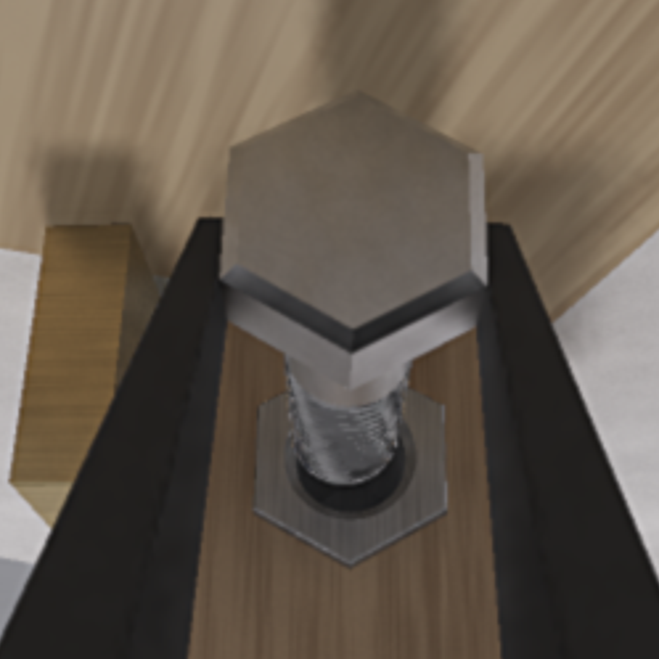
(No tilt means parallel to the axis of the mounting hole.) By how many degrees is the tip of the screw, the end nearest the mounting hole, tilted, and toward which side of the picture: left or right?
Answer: 2° to the left
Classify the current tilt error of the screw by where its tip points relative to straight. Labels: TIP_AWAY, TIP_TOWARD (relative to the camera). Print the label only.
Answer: TIP_AWAY
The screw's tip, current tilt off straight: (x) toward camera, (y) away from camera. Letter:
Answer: y
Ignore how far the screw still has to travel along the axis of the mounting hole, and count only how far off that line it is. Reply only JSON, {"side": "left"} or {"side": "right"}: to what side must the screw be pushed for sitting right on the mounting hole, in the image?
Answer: {"side": "right"}
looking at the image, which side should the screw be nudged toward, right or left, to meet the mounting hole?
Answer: right
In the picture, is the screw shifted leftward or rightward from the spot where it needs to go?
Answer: It's shifted leftward.
